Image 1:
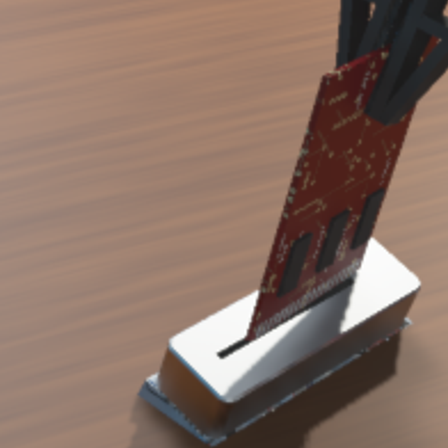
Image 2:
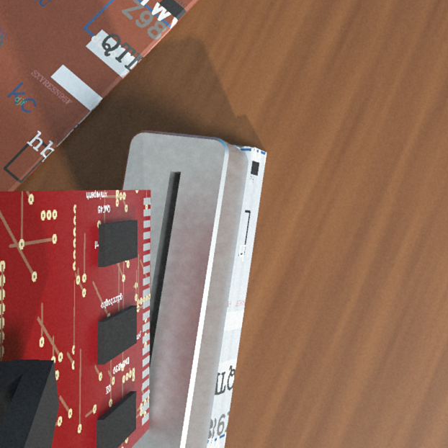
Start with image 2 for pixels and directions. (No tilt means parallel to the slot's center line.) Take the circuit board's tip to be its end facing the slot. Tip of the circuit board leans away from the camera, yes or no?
Yes
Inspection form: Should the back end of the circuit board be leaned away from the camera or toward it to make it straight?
The back end should be leaned 6° away from the camera.
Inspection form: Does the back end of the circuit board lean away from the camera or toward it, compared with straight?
The back end leans 6° toward the camera.
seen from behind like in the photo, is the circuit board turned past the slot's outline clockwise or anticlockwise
anticlockwise
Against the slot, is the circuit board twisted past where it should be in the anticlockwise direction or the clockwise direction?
anticlockwise
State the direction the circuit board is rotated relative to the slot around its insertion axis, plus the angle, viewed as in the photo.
counterclockwise, 7°
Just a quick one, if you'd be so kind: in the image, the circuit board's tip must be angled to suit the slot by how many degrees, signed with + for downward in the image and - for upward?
+7°
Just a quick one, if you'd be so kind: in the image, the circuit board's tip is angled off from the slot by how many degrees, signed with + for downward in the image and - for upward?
-7°
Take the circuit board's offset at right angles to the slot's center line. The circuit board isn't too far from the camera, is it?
Yes, it is.
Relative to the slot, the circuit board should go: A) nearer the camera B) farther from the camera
A
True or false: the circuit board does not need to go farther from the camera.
True
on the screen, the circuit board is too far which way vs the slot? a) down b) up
a
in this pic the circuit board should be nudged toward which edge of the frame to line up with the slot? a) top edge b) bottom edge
a
